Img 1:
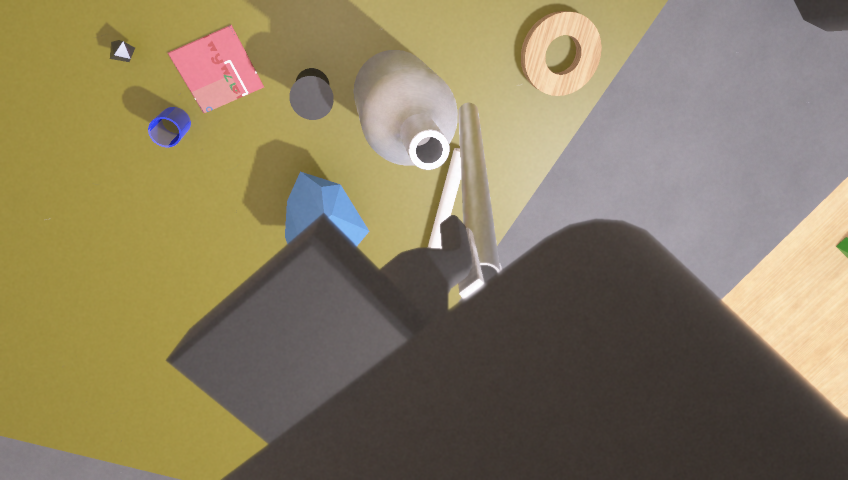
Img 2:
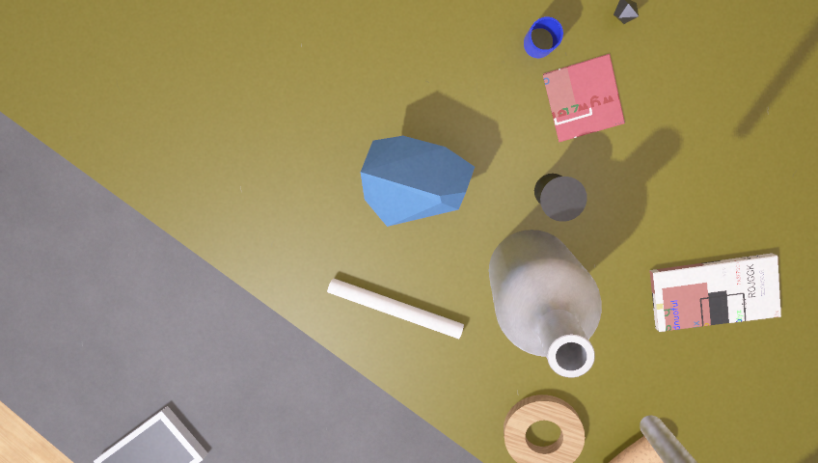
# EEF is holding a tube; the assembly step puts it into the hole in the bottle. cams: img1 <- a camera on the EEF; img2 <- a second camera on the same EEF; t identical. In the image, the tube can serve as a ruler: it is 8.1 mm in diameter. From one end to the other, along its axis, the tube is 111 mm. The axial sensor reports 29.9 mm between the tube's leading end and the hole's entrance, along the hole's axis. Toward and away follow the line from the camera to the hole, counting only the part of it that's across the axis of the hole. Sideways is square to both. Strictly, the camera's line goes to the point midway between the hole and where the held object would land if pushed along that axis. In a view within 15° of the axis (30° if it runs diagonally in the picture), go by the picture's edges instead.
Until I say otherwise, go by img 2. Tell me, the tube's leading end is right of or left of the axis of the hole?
right
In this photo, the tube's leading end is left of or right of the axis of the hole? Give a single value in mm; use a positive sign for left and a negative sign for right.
-13.9
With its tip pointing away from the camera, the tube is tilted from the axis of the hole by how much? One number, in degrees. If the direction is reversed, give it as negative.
13
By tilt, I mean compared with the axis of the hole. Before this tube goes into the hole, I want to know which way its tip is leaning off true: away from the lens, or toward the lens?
Away from the lens
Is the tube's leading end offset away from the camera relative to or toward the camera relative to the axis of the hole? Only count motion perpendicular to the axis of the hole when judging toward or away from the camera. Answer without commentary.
away
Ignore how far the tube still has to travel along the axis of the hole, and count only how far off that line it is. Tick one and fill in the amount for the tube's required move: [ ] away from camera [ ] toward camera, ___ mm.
Toward camera, 22.3 mm
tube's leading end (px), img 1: [468, 112]
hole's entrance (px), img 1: [429, 150]
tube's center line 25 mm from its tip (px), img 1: [470, 135]
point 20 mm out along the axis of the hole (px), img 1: [437, 163]
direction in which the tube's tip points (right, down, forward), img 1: [0.04, -0.54, 0.84]
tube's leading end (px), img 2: [651, 426]
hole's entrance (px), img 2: [571, 356]
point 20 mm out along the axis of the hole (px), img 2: [581, 379]
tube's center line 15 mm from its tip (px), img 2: [663, 442]
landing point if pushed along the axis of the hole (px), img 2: [626, 386]
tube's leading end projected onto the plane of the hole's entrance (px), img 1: [452, 96]
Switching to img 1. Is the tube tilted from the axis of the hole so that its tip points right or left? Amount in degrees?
right, 12 degrees
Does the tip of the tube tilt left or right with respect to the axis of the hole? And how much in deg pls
right, 12 degrees
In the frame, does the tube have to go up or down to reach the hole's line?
It has to go down in the frame.
